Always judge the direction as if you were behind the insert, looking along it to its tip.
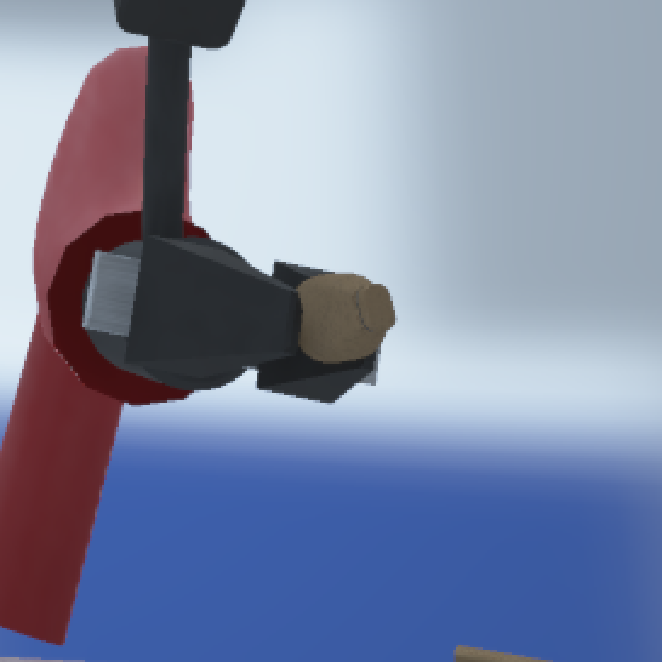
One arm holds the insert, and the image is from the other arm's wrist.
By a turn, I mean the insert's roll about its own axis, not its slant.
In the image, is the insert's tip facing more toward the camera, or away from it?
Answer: Toward
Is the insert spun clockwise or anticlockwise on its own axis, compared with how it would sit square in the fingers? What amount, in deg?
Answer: 19° clockwise
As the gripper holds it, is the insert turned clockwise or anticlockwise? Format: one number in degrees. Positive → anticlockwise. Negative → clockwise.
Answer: -19
